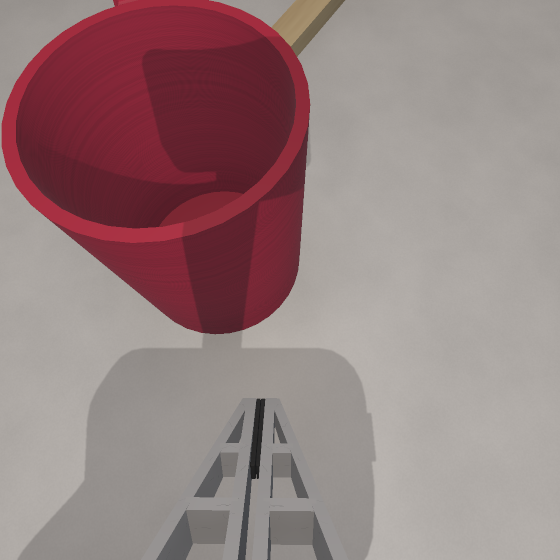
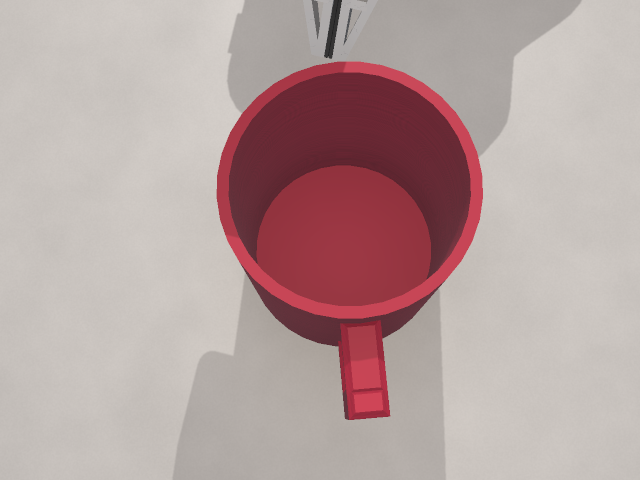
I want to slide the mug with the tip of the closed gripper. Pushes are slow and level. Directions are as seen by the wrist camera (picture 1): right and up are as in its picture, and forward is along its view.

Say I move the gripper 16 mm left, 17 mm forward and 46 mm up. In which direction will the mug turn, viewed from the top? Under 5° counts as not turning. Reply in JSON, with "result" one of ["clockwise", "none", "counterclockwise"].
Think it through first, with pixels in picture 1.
The push goes from [261, 404] to [223, 279].
In picture 1, it goes mostly up.
The center of mass is at [199, 200]. Projected to the push's height, it's at [208, 221].
The push's line passes through the center of mass.
Pushing up, through the center of mass, slides it with almost no turn.
Answer: {"result": "none"}
